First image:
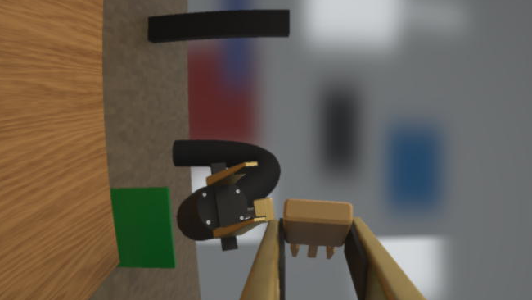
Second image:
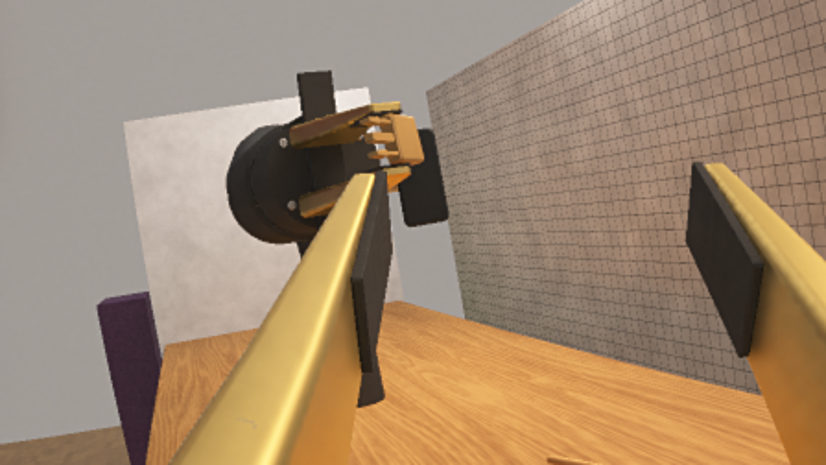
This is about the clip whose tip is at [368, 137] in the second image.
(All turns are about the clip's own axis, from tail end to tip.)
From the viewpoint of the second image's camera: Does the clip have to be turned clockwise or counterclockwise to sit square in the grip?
clockwise
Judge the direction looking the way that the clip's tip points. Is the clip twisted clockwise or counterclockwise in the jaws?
clockwise
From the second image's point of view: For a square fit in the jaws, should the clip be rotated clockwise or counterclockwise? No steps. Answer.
clockwise
